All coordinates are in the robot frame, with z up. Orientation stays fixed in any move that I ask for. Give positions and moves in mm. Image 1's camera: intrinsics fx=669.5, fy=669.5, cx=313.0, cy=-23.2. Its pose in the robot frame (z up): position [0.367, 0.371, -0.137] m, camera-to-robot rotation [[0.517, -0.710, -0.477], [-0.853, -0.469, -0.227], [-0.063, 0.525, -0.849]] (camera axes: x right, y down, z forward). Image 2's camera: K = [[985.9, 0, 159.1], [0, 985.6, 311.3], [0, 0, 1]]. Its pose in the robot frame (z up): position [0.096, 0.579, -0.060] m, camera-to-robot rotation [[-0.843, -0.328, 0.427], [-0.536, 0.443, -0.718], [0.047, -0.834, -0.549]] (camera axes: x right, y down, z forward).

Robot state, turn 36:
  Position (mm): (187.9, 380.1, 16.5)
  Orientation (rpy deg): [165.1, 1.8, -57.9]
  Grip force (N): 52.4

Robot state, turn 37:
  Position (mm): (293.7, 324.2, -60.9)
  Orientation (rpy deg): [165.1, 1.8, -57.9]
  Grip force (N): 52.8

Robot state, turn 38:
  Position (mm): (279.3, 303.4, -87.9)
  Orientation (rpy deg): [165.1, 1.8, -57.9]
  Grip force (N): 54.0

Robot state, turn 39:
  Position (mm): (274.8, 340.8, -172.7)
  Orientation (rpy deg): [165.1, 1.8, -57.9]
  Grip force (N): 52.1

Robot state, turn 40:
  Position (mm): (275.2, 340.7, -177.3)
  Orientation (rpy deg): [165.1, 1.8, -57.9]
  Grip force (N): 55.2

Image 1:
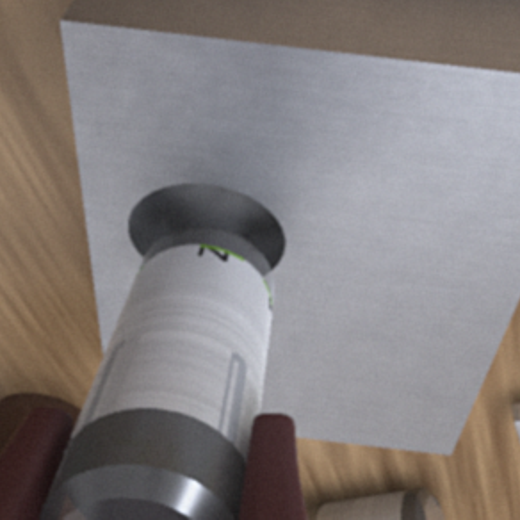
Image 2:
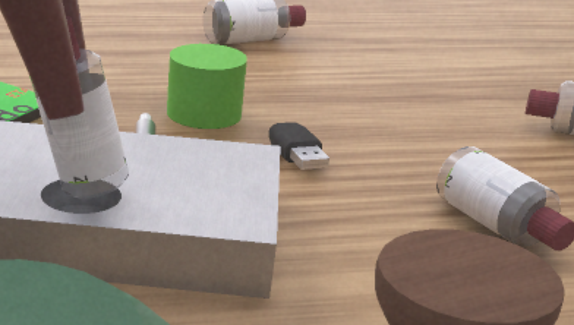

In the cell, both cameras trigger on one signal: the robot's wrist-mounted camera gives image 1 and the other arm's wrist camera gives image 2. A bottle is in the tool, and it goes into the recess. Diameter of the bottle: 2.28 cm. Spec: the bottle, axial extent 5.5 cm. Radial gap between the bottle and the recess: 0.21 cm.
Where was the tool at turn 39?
(274.8, 340.8, -172.7)
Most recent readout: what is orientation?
[165.1, 1.8, -57.9]
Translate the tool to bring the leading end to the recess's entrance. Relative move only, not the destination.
(4.2, 3.2, -3.5)
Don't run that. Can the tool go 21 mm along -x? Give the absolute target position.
(254.2, 340.7, -177.3)
